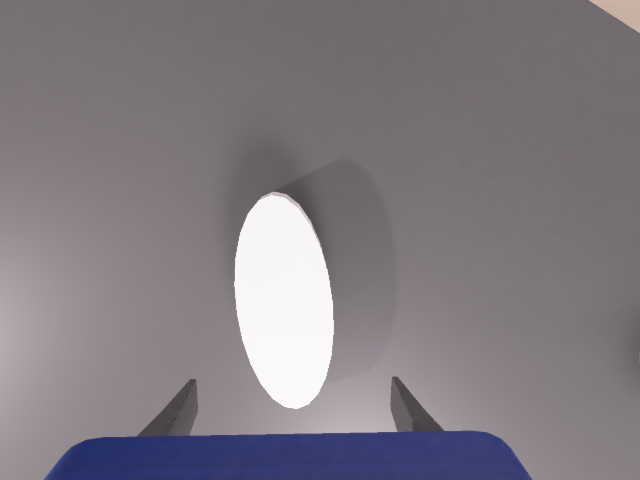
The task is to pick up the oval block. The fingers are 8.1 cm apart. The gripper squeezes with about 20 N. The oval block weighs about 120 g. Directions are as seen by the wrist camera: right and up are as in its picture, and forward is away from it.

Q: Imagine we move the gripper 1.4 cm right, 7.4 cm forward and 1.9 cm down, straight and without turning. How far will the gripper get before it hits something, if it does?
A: All the way

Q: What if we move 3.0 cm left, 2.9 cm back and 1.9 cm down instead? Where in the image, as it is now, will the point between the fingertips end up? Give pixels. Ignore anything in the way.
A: [203, 478]

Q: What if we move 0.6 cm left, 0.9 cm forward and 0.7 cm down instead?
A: [283, 402]
